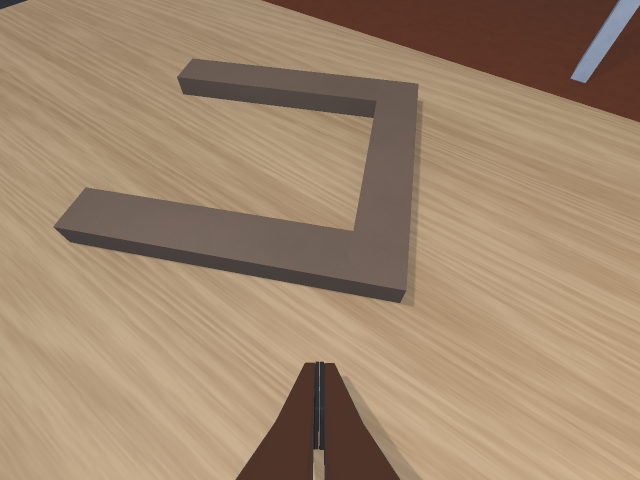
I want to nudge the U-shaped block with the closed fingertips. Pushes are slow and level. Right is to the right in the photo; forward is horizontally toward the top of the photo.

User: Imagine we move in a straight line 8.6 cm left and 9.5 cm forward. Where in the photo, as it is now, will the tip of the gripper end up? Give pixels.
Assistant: [157, 189]

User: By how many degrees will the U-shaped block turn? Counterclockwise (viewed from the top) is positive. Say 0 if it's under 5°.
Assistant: -20

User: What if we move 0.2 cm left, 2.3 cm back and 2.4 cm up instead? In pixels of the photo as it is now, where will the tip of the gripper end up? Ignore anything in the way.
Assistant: [310, 448]
